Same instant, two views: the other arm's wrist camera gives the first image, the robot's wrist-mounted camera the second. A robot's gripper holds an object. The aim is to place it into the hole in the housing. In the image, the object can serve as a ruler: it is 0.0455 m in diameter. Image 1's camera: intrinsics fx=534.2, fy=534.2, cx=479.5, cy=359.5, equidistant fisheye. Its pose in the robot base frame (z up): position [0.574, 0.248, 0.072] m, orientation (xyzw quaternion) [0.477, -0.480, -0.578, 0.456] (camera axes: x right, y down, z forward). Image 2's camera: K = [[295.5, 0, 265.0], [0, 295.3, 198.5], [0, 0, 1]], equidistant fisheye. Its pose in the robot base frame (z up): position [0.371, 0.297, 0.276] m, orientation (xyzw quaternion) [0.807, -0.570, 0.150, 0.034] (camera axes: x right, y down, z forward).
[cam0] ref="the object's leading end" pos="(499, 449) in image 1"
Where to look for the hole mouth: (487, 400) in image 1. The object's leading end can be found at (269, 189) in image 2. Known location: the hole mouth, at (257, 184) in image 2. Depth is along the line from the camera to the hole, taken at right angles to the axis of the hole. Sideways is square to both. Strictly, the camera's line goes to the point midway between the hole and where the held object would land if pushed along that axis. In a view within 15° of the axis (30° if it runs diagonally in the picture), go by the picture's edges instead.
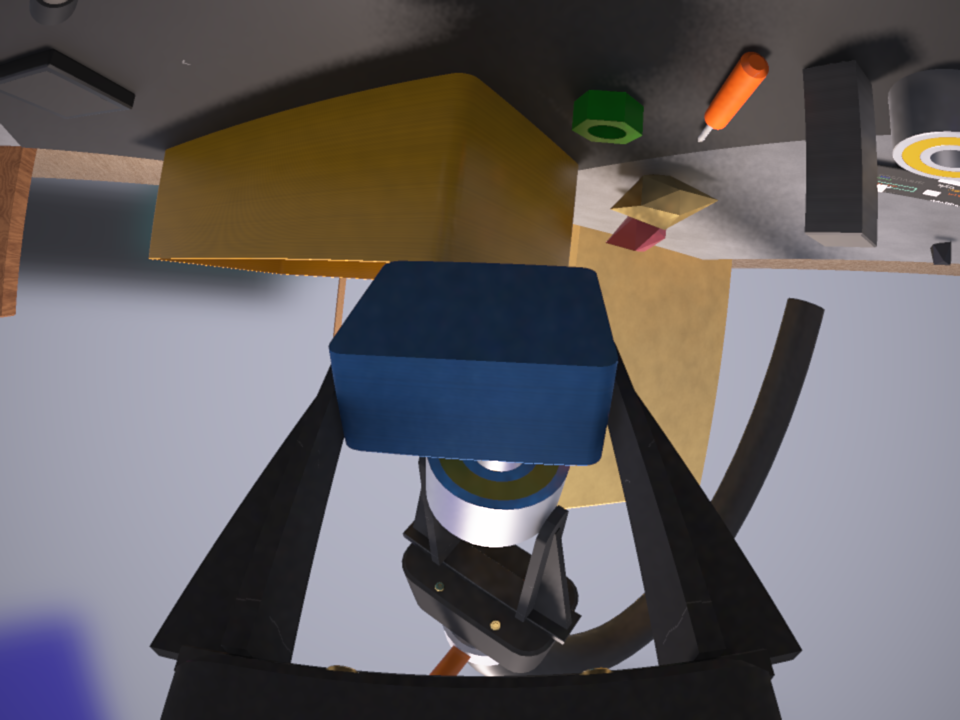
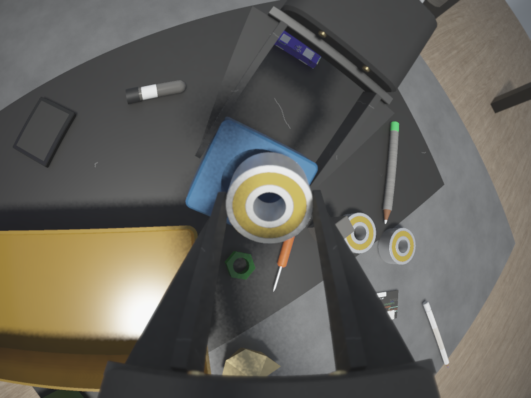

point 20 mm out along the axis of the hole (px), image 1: (487, 450)
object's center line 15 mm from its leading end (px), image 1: (494, 477)
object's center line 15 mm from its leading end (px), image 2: (269, 201)
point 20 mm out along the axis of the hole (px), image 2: (261, 194)
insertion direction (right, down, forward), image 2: [-0.15, -0.33, 0.93]
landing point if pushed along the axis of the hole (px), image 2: (265, 182)
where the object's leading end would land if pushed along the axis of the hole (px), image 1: (500, 407)

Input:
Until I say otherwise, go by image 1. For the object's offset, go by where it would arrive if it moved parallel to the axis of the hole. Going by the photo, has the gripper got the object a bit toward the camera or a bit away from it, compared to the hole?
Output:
A bit toward the camera, 3.8 mm.

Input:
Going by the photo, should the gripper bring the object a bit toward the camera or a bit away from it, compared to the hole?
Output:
A bit away from the camera, 3.8 mm.

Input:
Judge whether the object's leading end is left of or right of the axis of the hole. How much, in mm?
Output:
3.8 mm right

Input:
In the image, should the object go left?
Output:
Yes

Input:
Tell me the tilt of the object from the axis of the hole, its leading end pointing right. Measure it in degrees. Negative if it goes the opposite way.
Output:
5

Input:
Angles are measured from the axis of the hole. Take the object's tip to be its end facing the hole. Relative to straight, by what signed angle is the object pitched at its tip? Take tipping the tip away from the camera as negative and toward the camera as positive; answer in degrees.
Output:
+10°

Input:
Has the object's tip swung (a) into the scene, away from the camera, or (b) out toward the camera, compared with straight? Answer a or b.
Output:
b
